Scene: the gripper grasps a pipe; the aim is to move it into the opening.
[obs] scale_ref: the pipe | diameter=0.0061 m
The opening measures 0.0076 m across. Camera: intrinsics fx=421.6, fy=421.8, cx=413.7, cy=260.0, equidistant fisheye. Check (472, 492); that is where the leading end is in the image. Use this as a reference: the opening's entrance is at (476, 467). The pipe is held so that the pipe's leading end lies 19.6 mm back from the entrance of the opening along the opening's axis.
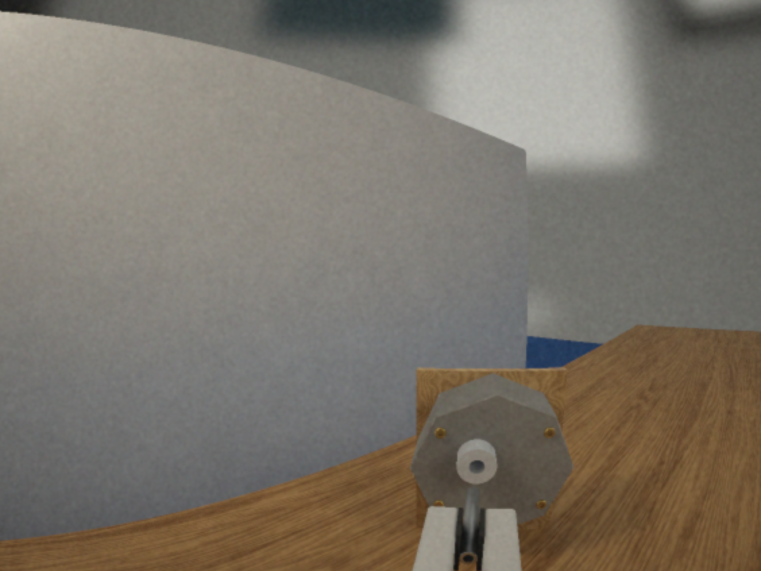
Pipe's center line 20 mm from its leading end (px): (471, 518)
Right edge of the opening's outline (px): (485, 466)
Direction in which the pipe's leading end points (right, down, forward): [0.16, 0.00, 0.99]
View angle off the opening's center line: 28 deg
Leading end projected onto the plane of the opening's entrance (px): (472, 471)
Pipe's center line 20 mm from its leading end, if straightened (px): (473, 518)
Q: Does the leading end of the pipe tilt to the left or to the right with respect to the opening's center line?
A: Right
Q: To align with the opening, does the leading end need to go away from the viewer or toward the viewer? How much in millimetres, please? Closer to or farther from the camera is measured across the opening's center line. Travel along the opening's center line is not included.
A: 2.3 mm toward
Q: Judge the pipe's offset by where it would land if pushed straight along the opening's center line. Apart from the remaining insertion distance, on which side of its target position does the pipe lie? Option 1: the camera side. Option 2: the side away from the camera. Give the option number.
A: 2
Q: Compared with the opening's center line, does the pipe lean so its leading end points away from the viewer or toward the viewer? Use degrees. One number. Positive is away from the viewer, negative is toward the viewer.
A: 0
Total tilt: 2 deg
